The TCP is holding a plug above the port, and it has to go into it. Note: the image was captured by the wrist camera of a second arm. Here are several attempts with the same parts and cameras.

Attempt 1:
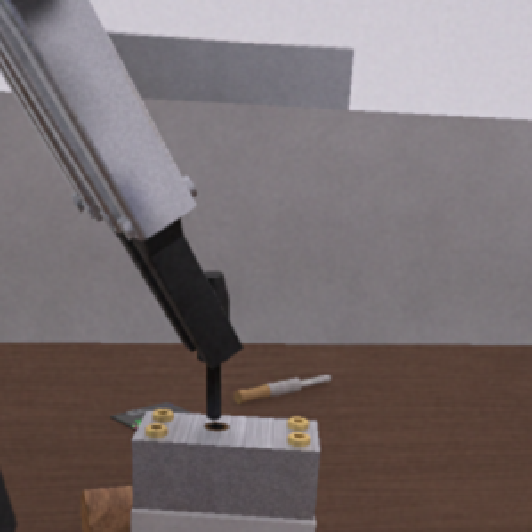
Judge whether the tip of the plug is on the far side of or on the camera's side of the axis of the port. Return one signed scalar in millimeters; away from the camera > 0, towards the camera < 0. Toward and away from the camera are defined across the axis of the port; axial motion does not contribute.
+1.5
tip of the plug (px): x=214, y=418
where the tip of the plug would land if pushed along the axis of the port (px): x=213, y=424
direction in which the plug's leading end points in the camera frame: [-0.01, 0.87, 0.50]

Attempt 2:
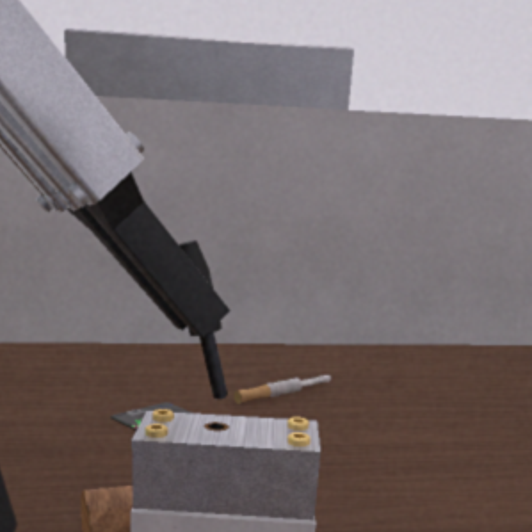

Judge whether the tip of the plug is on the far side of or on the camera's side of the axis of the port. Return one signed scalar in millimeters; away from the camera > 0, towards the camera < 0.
-5.3
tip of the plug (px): x=221, y=397
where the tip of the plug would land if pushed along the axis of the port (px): x=219, y=433
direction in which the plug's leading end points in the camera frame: [0.21, 0.91, 0.35]

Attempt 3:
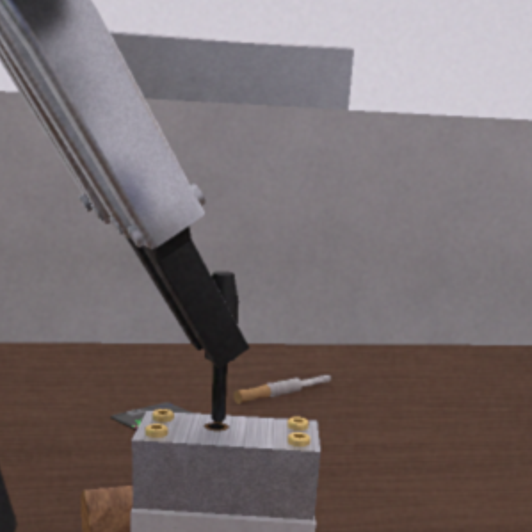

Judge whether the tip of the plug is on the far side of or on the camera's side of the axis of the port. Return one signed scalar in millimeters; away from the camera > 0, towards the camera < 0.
+1.5
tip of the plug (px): x=218, y=420
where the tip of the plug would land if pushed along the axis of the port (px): x=218, y=424
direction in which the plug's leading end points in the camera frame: [-0.04, 0.92, 0.39]
